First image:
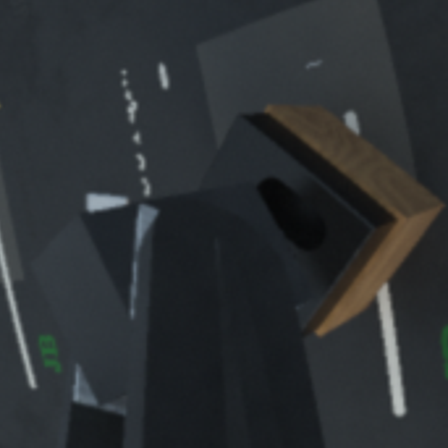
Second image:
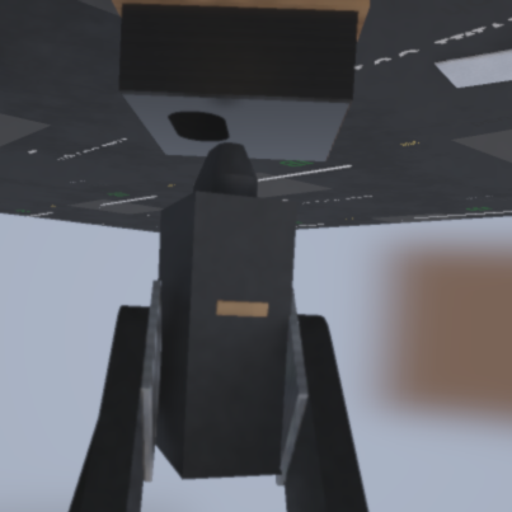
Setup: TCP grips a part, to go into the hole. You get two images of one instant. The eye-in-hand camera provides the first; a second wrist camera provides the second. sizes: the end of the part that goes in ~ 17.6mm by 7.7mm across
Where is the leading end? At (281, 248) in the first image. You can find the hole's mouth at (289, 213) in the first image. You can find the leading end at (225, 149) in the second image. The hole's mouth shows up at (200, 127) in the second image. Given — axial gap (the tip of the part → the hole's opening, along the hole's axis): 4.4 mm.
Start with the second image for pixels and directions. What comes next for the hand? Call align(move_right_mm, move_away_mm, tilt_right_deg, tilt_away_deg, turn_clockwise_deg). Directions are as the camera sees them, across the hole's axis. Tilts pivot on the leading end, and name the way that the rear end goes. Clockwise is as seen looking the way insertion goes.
align(-4.5, 4.9, 0, 0, -21)
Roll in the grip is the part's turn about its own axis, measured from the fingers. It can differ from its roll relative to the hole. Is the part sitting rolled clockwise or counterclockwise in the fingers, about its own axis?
Clockwise
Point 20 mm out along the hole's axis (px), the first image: (231, 229)
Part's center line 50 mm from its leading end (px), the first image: (95, 312)
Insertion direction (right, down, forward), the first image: [0.64, -0.22, 0.73]
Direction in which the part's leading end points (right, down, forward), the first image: [0.64, -0.22, 0.73]
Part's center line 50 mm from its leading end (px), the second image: (211, 448)
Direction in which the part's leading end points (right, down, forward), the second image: [0.05, -1.00, -0.07]
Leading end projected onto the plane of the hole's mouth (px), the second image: (227, 121)
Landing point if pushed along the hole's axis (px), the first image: (292, 245)
